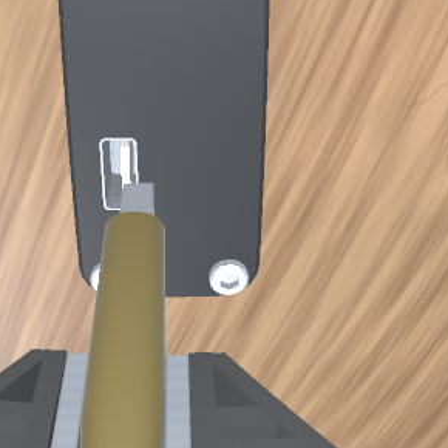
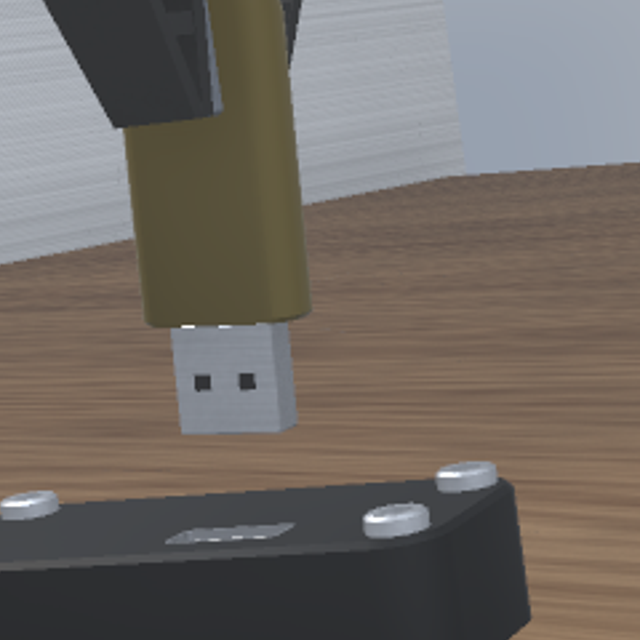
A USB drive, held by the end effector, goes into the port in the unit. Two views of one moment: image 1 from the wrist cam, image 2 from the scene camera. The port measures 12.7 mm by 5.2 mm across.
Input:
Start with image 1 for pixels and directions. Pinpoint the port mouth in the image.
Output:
(119, 175)

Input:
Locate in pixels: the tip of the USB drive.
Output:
(139, 215)

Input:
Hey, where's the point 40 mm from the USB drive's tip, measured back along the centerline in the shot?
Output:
(126, 427)

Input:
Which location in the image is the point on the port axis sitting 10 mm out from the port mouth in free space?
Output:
(115, 207)

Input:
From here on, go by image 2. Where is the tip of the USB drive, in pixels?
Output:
(239, 430)

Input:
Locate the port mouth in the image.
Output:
(229, 533)

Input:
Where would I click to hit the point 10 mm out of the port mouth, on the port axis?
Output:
(216, 442)

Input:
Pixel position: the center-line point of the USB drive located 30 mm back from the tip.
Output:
(211, 153)

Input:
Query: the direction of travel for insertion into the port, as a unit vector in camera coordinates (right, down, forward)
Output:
[0.13, 0.99, 0.12]

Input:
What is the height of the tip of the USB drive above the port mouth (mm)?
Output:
10.5 mm

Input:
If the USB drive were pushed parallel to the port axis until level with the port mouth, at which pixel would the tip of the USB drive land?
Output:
(253, 525)

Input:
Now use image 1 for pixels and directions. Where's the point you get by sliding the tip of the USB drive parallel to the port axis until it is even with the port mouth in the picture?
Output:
(141, 181)

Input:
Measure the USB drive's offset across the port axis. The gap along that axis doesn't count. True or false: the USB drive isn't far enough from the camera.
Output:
False

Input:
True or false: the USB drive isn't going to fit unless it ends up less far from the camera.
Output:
True

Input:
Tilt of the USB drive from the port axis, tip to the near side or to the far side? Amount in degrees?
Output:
Near side, 2.6°

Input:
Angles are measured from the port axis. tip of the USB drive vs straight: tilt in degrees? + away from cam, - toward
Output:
-2.6°

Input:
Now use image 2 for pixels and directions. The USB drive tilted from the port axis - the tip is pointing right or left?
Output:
Left

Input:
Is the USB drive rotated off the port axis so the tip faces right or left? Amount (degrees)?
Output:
Left, 2.4°
